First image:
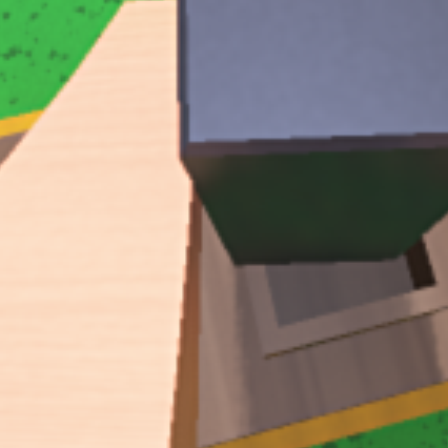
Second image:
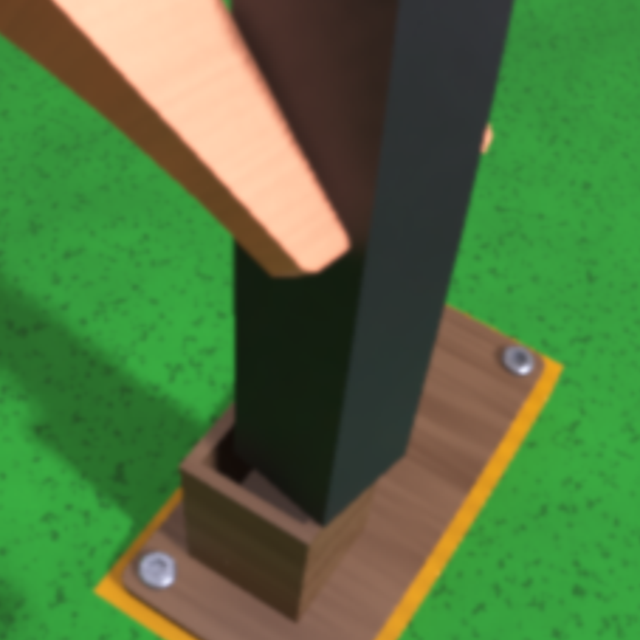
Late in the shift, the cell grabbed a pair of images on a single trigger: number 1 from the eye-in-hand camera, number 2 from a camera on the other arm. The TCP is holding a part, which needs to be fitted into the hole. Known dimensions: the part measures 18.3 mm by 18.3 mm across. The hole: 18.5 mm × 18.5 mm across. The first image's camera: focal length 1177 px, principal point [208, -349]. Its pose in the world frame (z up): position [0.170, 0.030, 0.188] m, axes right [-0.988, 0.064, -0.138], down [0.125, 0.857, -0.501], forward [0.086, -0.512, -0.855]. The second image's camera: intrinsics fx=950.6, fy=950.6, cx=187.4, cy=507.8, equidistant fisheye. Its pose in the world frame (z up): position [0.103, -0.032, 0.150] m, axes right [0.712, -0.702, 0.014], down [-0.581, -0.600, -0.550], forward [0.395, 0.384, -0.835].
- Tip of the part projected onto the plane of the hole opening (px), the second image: [319, 456]
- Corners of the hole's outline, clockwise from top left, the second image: [268, 380], [369, 436], [304, 525], [200, 462]
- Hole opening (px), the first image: [335, 217]
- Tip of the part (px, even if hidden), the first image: [308, 176]
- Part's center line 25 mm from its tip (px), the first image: [313, 143]
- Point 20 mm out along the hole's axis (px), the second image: [292, 369]

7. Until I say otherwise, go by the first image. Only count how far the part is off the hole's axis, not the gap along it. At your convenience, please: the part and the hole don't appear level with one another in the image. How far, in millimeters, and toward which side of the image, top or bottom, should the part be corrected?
Toward the bottom, 4.4 mm

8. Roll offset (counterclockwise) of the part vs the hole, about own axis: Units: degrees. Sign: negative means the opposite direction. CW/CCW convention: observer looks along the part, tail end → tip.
-11

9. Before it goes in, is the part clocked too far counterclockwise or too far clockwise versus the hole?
clockwise
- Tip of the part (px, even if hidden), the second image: [320, 455]
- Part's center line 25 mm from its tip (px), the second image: [334, 350]
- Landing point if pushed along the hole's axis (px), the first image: [308, 177]

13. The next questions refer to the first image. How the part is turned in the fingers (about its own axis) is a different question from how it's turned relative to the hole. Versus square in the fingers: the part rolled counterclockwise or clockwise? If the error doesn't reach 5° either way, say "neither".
neither
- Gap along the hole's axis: 0.3 mm
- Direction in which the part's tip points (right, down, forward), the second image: [0.04, 0.49, 0.87]
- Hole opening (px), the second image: [285, 449]

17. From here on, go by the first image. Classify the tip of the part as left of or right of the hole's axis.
Left

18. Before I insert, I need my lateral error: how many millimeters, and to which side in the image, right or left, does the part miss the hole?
2.9 mm, left
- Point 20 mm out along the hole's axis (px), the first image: [344, 195]

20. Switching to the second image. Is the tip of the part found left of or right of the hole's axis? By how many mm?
5.2 mm right

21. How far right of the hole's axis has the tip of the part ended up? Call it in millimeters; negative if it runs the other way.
+5.2
